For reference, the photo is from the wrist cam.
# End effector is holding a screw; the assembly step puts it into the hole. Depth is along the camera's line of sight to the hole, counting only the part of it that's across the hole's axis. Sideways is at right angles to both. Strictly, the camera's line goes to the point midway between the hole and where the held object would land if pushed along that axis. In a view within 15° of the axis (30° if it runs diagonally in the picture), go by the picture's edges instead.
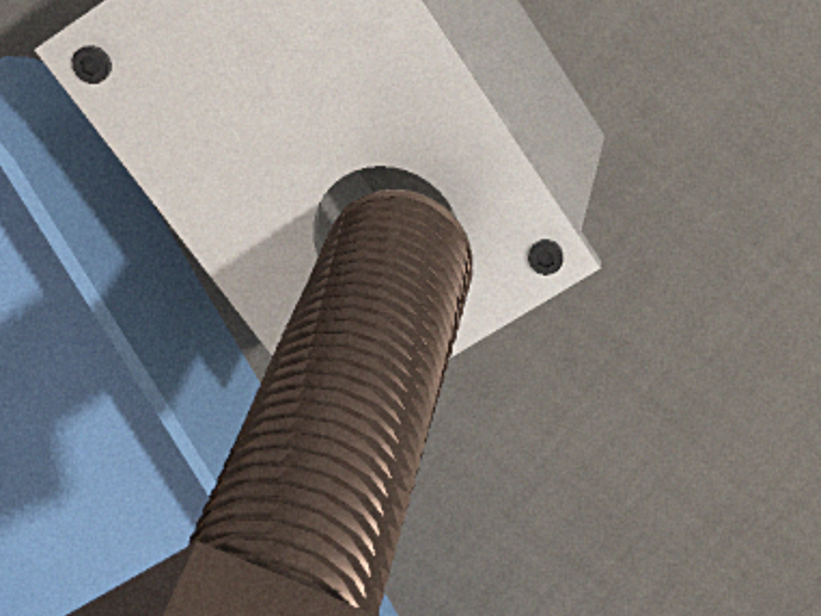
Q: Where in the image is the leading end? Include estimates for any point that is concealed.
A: [402, 254]

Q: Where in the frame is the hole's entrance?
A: [387, 239]

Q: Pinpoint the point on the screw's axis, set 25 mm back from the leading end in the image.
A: [371, 338]

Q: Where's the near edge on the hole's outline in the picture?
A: [421, 177]

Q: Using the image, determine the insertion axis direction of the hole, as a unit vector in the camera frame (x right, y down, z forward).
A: [0.00, -0.46, 0.89]

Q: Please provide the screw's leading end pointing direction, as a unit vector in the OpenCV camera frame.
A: [-0.01, -0.56, 0.83]

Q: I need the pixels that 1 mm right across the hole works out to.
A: 7.3

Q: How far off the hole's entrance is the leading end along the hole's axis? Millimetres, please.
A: 9.0 mm

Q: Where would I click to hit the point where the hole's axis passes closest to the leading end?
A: [376, 259]

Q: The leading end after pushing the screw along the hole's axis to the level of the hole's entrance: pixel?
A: [413, 234]

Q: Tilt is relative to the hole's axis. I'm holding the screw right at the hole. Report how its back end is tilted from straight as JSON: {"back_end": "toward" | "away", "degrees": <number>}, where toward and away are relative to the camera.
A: {"back_end": "away", "degrees": 5}

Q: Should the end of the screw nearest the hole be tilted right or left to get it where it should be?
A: right

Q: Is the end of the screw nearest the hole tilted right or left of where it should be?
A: left

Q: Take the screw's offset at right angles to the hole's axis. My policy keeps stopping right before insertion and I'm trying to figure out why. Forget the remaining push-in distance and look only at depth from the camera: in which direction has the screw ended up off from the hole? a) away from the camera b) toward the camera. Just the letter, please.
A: b

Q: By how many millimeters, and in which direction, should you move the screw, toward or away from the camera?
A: 2.5 mm away from the camera

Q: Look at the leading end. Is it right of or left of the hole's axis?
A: right

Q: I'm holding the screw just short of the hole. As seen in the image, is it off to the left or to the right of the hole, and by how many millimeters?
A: To the right, 2.7 mm

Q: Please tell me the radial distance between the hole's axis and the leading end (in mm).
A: 3.7
